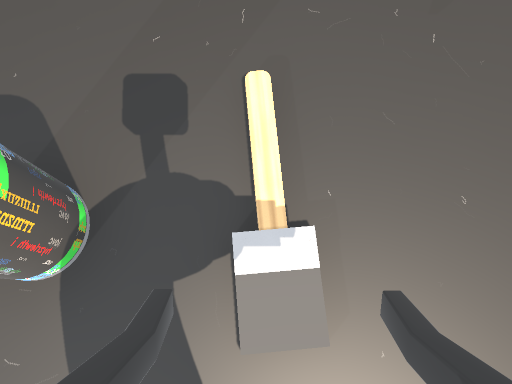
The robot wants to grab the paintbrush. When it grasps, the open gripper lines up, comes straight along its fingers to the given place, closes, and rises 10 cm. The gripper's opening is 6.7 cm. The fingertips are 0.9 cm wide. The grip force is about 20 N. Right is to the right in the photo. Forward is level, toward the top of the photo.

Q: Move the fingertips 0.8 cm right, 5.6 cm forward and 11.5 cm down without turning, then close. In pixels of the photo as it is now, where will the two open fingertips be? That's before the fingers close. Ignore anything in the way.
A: (225, 212) and (328, 213)

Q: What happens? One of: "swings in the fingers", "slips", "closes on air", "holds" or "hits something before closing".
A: holds
